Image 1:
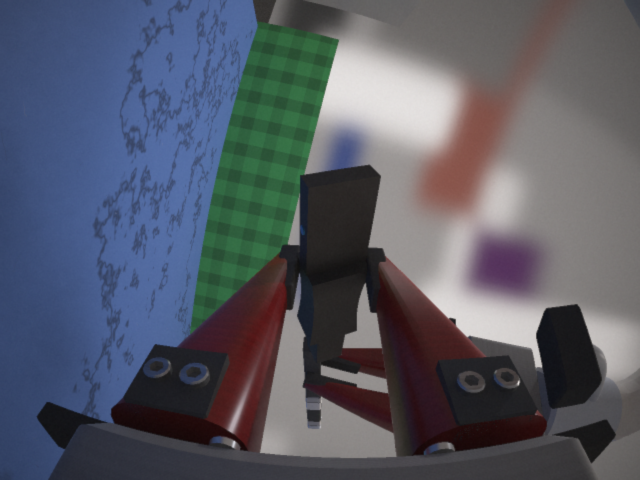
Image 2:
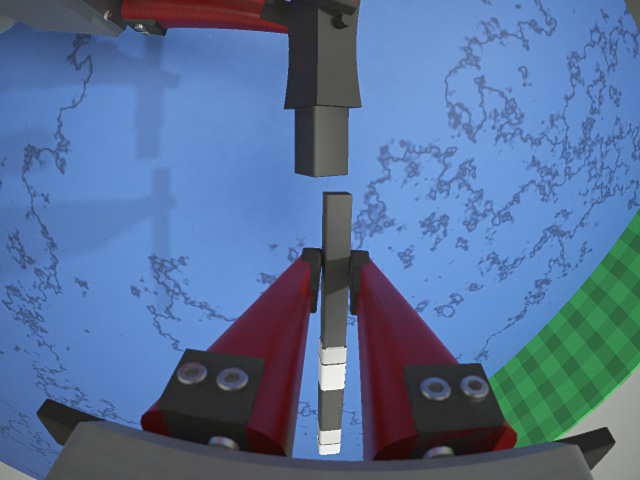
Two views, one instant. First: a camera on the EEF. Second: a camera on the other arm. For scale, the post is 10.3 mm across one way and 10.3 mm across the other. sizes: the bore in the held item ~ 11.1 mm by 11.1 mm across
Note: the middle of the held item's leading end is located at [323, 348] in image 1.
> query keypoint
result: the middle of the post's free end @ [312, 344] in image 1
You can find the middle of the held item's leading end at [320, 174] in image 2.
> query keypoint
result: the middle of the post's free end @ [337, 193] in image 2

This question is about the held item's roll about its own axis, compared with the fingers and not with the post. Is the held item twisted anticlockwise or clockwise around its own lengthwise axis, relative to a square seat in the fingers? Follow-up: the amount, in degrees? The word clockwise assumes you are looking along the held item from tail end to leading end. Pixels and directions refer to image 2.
Anticlockwise, 24 degrees
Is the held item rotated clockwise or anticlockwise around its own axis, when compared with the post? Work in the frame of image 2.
Anticlockwise
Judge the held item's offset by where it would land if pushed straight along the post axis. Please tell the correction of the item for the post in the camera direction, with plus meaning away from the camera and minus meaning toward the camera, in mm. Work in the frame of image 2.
+7.9 mm
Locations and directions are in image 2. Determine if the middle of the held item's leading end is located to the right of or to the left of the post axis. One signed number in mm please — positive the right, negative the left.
-6.3
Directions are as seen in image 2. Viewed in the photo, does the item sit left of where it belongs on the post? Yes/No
Yes
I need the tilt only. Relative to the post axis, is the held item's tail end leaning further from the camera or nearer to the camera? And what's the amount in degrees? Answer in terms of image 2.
Nearer, 2 degrees
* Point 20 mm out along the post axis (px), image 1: [311, 323]
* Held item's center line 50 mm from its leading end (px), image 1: [330, 288]
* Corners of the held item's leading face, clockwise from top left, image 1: [306, 341], [331, 333], [341, 355], [316, 364]
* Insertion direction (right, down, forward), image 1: [0.00, 0.76, 0.65]
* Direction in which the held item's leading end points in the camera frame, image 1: [-0.04, 0.75, 0.66]
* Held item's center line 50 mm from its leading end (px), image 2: [321, 38]
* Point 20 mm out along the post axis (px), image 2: [338, 141]
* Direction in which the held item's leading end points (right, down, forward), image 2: [0.00, 0.95, 0.31]
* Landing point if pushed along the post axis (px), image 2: [320, 195]
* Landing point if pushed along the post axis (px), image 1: [323, 355]
